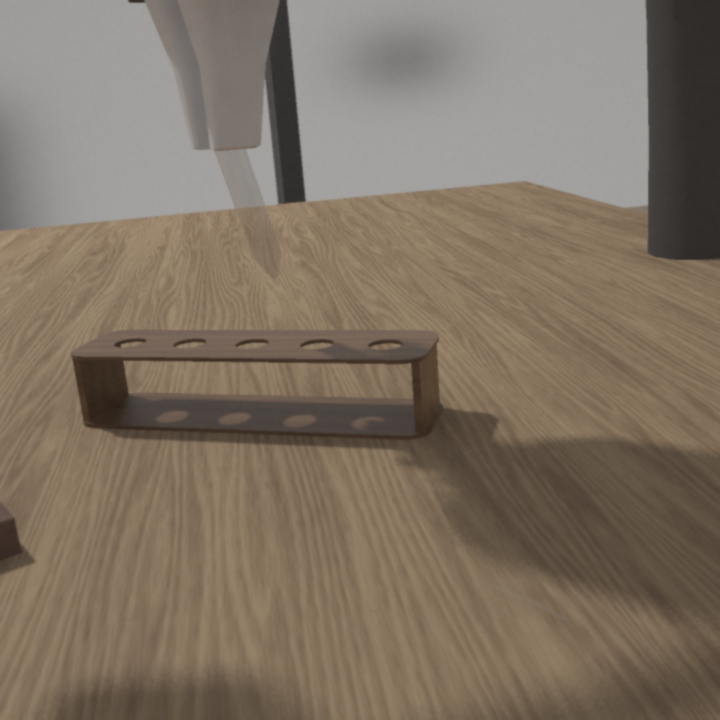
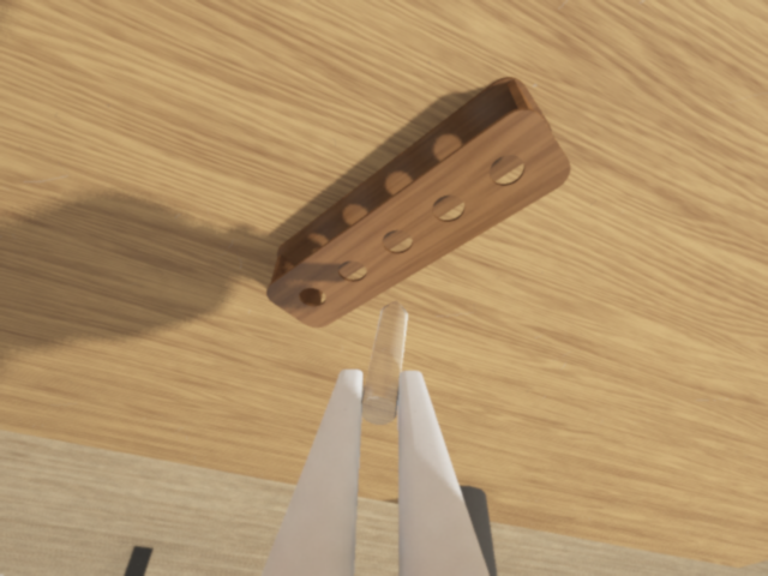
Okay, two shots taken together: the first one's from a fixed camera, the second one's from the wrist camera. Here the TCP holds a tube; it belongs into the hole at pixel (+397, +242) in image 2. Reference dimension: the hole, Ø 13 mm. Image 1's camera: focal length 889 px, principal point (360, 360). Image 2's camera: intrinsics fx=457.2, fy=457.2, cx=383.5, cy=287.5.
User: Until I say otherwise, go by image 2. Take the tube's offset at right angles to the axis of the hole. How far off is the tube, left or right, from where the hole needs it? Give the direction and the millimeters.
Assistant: 1 mm left

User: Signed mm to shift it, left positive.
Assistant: -1 mm

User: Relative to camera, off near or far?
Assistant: Far

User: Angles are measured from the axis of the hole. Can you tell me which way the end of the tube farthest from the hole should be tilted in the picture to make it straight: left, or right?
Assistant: Right

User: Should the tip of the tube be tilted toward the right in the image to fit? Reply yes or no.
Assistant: no

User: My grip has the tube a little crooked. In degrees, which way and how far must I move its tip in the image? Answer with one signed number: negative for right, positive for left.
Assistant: 5°

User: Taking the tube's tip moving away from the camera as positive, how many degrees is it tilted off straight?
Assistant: 17°

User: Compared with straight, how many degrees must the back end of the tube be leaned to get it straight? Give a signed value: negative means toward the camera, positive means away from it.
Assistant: +17°

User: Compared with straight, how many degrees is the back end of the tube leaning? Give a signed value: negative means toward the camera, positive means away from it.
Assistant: -17°
